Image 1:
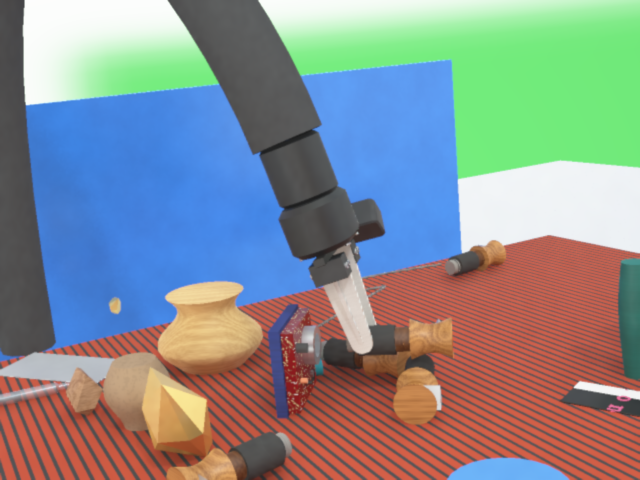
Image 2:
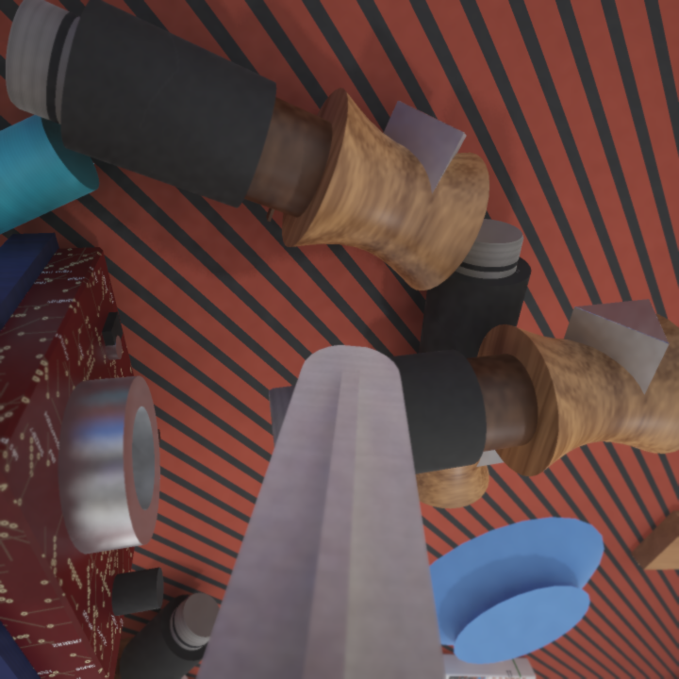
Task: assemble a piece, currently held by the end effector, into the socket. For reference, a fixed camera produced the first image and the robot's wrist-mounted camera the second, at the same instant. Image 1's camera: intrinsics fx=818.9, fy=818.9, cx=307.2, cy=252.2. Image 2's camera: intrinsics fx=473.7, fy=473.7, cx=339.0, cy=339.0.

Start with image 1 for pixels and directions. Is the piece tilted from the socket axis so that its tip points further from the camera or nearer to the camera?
nearer
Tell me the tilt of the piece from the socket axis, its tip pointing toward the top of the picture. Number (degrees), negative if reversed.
-0.9
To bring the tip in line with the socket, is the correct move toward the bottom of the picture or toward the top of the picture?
down
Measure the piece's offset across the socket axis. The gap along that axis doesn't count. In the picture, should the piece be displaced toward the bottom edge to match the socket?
Yes
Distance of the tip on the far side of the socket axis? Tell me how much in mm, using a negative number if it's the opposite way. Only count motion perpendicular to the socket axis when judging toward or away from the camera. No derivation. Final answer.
3.2
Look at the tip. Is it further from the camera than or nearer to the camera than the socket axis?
further
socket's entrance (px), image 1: x=317, y=345
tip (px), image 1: x=347, y=341
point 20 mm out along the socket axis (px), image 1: x=341, y=344
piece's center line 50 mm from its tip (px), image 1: x=410, y=339
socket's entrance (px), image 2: x=144, y=457
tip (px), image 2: x=273, y=432
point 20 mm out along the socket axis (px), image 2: x=250, y=444
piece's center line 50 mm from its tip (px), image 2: x=508, y=399
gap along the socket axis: 24.5 mm
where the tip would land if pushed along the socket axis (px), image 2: x=139, y=447
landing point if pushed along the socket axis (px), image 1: x=318, y=341
